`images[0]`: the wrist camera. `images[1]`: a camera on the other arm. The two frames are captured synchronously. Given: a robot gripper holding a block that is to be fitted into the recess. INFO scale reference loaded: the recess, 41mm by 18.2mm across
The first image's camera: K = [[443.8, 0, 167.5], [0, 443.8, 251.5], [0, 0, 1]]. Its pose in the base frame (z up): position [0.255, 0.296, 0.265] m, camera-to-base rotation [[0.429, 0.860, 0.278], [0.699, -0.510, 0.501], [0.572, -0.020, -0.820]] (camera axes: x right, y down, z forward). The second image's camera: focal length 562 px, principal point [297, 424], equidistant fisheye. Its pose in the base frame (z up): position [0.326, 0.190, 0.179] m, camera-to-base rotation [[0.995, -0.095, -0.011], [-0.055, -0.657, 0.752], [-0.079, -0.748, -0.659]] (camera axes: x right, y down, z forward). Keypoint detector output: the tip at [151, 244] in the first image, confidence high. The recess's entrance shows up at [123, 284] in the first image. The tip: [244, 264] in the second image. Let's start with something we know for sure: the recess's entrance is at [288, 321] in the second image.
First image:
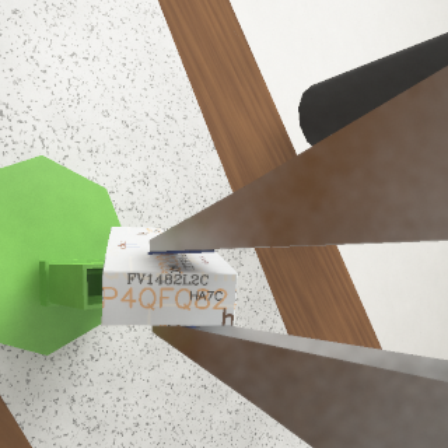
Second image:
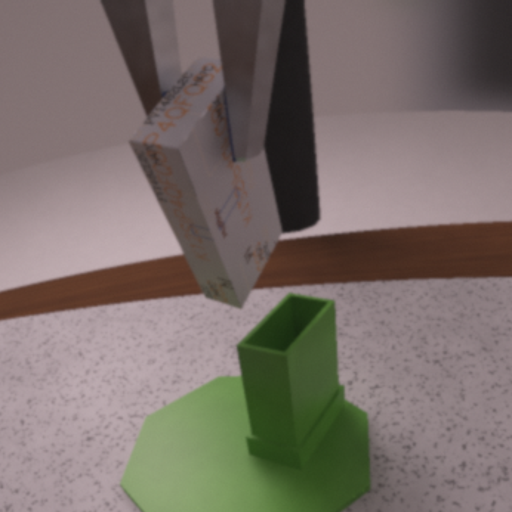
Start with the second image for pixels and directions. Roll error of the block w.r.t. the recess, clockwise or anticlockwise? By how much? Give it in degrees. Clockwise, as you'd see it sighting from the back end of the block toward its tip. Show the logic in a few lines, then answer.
Across its tip, its midline runs from [227, 259] to [262, 270]
Matched to the recess, that would run from [227, 259] to [262, 270]
So it's rolled about 0°
Answer: 0°
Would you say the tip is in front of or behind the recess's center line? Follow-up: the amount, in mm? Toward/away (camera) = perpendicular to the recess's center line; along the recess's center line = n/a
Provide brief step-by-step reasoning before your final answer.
The second image: tip at [244, 264], recess at [288, 321]
The first image: tip at [151, 244], recess at [123, 284]
Let g be the gap along the axis, d the offset away from the second image's camera, and s the offset to the right in the second image
s ≈ -14.7 mm
In the second image it looks 25.3 mm out along the axis: 0.86 g + 0.51 d + 0.02 s = 25.3
In the first image it looks -20.6 mm across the axis (down is positive): -0.64 d + 0.77 s = -20.6
Solving: g = 21.2 mm, d = 14.5 mm
Answer: Behind, 14.5 mm
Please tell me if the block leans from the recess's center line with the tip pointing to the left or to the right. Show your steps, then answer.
Tip at [244, 264]
50 mm back along its center line: [217, 185]
If it were straight, that would be at [228, 147]
The difference has a component of 12.3 px to the left
At about 2.84 px/mm, that's 12.3 / 2.84 = 4.3 mm
Its back end leans asin(4.3 / 50) = 5° that way, so its tip points to the right
Answer: Right
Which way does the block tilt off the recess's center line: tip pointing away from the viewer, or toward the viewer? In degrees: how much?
Away, 31°
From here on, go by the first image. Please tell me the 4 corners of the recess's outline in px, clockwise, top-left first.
[86, 268], [155, 265], [156, 298], [87, 305]
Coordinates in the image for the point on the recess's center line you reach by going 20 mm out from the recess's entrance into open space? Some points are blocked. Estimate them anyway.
[143, 286]
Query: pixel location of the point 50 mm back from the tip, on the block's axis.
[159, 267]
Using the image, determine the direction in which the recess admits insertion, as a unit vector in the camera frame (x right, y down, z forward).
[-0.57, 0.02, 0.82]
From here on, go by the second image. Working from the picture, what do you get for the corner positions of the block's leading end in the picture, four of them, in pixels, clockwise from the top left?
[247, 223], [282, 233], [241, 309], [205, 298]
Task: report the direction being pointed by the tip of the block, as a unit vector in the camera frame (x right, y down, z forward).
[0.10, 0.29, 0.95]
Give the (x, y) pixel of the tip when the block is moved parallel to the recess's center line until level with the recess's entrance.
[250, 308]
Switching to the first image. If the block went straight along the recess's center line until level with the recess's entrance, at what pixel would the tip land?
[129, 245]
